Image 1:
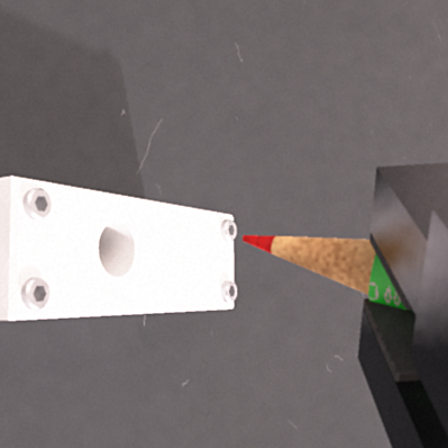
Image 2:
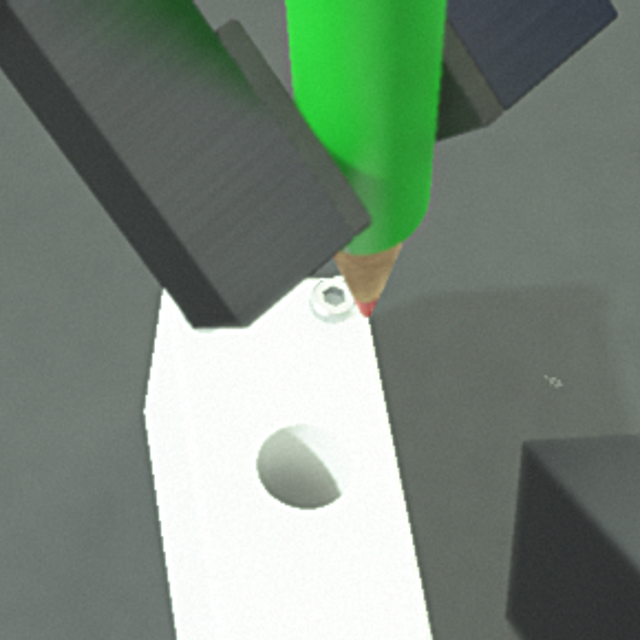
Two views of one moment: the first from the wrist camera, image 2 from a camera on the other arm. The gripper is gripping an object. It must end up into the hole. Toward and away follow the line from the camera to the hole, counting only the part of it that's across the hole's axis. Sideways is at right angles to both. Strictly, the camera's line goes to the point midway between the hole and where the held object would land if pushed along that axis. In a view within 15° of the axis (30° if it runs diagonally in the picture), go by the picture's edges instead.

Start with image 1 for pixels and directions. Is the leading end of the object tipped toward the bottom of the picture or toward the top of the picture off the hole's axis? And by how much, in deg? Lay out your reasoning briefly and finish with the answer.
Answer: Leading end at (243, 238)
20 mm back along its center line: (332, 258)
If it were straight, that would be at (329, 233)
The difference has a component of 24.9 px toward the bottom of the picture
At about 4.95 px/mm, that's 24.9 / 4.95 = 5.0 mm
Its back end leans asin(5.0 / 20) = 14° that way, so its leading end points toward the top of the picture
=> up, 14°

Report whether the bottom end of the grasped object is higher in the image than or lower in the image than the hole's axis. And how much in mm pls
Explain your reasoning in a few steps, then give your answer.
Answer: Leading end at (243, 238), hole at (117, 249)
Gap along the axis ≈ 36.9 mm
Pushed straight in, it lands at (116, 245)
Its miss has a component of 4.3 px toward the top of the picture
Scale that way ≈ 3.99 px/mm
Offset = 4.3 / 3.99 = 1.1 mm
=> higher, 1.1 mm

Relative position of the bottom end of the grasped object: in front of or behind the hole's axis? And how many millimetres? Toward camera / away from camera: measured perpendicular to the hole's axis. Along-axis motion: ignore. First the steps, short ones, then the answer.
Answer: Image 1: leading end at (243, 238), hole at (117, 249)
Image 2: leading end at (365, 312), hole at (304, 466)
Let g be the gap along the axis, d the offset away from image 1's camera, and s the offset downward in image 1
s ≈ -1.1 mm
In image 1 it looks 27.4 mm out along the axis: 0.75 g + 0.66 d = 27.4
In image 2 it looks 19.8 mm out along the axis: 0.52 g - 0.73 d - 0.44 s = 19.8
Solving: g = 36.8 mm, d = -0.3 mm
=> in front, 0.3 mm

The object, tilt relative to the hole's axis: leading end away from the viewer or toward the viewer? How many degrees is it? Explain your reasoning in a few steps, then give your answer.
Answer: If it were straight, the object would be seen about 60° from end-on
It's seen about 68° from end-on
Its back end leans 68 - 60 = 8° away from the viewer, so its leading end points toward the viewer
=> toward, 8°
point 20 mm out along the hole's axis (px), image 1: (181, 246)
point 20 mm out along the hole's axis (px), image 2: (331, 391)
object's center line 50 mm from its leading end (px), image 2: (365, 84)
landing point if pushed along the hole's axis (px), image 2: (310, 463)
